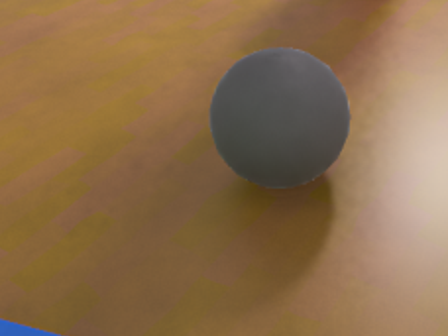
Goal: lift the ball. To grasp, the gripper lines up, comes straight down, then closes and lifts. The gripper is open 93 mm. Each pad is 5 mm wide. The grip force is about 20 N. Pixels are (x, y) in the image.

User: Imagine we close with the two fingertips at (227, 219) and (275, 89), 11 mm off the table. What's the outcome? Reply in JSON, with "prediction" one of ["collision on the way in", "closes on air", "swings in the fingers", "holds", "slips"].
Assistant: {"prediction": "holds"}
